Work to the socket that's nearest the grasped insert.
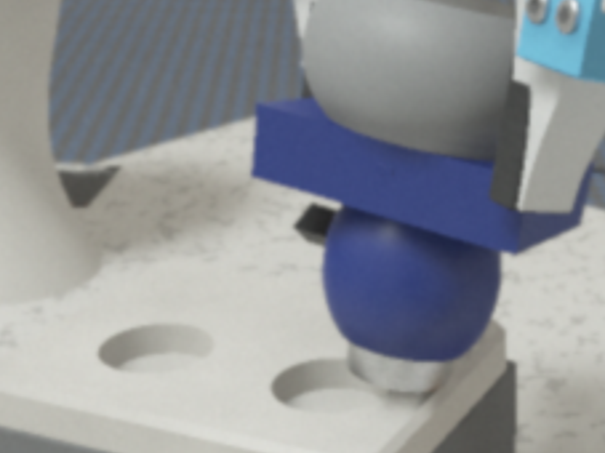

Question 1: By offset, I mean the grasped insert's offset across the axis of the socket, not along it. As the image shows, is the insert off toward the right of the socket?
Yes

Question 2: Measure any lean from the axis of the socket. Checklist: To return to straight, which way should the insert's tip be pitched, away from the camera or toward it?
The tip should be pitched 6° away from the camera.

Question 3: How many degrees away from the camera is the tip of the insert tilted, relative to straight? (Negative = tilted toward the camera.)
-6°

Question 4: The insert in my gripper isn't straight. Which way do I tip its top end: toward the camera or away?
Toward the camera.

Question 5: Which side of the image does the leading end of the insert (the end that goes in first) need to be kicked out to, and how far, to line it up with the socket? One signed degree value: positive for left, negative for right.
-11°

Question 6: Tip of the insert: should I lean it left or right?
Right.

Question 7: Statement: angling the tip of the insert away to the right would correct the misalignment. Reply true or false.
true
